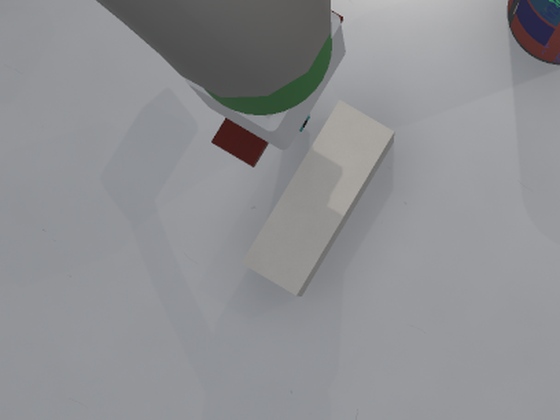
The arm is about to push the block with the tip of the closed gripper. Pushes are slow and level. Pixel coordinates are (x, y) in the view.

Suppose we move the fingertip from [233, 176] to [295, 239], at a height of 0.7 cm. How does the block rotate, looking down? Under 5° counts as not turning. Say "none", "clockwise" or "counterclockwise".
counterclockwise
